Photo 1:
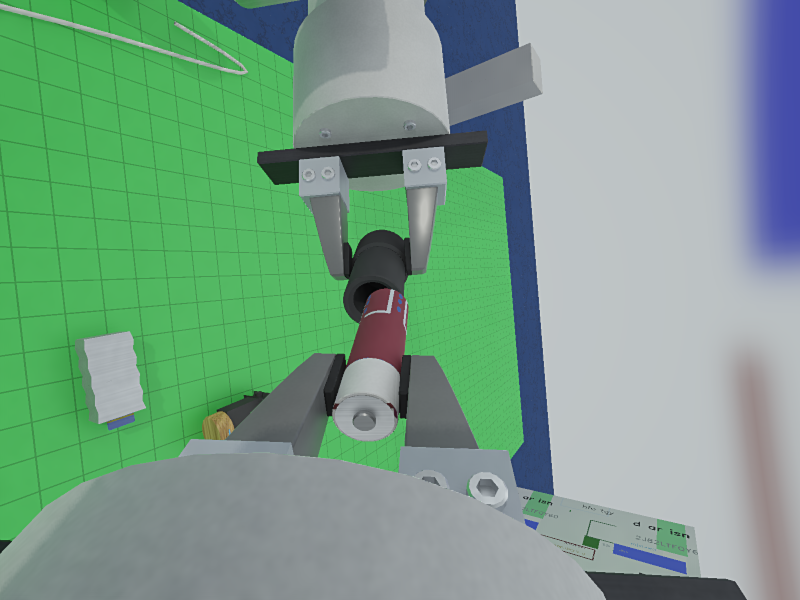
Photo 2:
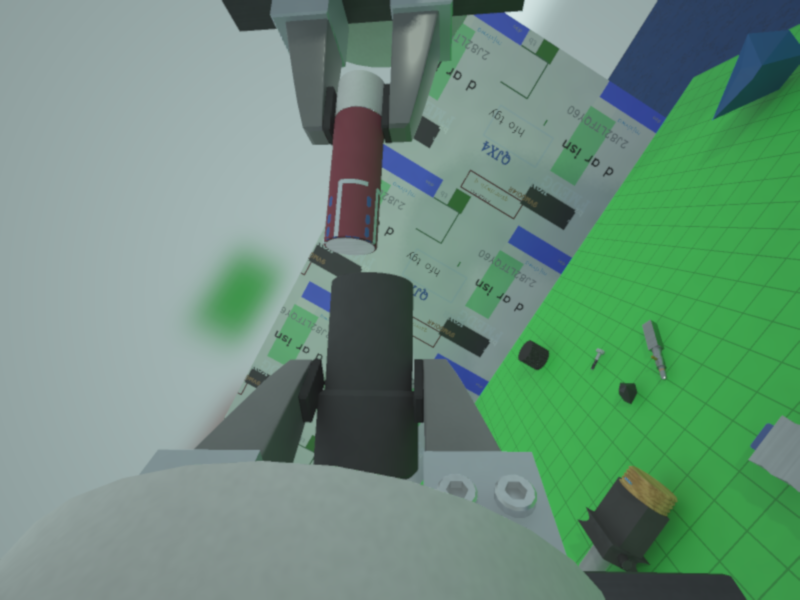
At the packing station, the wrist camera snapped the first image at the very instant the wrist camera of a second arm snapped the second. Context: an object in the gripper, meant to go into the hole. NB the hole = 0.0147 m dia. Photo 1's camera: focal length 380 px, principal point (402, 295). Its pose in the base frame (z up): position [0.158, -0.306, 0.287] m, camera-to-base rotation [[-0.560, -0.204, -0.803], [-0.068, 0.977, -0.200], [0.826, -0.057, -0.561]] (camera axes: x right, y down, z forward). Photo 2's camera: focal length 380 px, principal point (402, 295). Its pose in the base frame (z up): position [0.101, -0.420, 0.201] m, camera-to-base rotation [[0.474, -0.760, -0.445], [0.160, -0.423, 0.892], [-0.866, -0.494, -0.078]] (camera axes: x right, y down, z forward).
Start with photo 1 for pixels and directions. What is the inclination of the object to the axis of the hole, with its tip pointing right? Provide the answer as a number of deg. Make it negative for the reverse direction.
2
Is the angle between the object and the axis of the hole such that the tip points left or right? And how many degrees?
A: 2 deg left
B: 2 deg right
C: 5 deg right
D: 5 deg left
B
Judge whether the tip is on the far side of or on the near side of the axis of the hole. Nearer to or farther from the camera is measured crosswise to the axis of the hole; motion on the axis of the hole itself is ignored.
near side
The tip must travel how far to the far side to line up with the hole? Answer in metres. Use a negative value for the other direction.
0.004
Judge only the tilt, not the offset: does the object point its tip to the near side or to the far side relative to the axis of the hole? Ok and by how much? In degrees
1 deg to the far side
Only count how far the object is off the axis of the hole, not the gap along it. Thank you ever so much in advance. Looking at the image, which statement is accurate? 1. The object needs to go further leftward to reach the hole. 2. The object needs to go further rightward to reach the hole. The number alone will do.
1
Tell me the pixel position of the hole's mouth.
(373, 302)
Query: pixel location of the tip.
(387, 307)
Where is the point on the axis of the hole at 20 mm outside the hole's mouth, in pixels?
(366, 333)
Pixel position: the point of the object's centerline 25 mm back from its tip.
(378, 351)
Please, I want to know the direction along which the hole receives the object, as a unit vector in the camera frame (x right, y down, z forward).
[0.03, -0.46, 0.89]
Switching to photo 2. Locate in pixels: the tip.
(350, 247)
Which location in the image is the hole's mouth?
(372, 284)
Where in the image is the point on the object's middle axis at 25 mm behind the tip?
(357, 163)
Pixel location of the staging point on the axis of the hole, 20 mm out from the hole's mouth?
(375, 215)
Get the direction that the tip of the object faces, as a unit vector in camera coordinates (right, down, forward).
[-0.04, 0.97, -0.23]
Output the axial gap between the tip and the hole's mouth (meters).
0.009
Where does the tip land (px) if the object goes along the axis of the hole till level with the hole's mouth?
(348, 280)
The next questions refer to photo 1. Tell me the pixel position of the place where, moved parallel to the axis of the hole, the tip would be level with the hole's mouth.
(388, 294)
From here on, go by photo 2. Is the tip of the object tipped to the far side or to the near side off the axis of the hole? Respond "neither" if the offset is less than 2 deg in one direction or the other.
neither
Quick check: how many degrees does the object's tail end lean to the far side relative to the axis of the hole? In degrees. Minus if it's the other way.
-1
